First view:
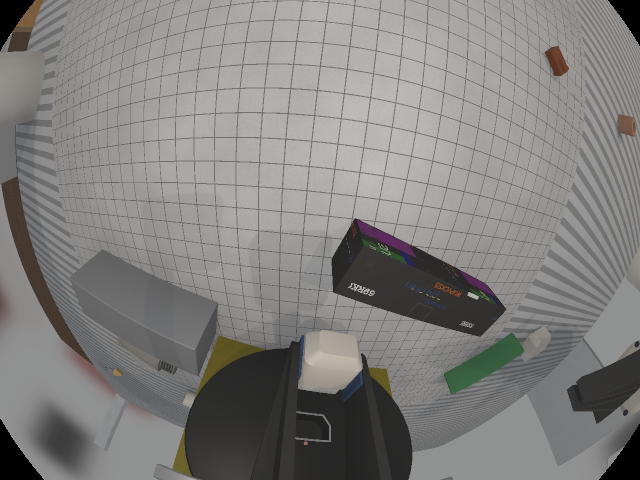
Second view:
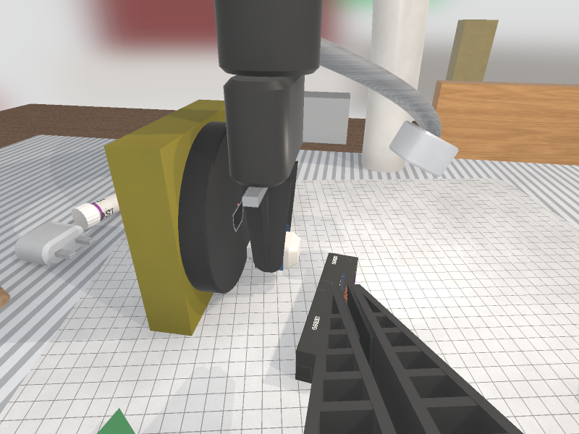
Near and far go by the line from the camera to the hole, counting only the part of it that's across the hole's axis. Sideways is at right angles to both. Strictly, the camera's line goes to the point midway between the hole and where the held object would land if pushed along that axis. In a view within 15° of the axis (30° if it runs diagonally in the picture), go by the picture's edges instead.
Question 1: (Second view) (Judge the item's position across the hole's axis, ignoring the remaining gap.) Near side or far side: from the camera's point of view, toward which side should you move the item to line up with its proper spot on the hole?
Near side

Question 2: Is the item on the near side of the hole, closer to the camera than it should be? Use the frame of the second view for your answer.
No

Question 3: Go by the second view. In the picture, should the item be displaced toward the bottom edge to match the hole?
No
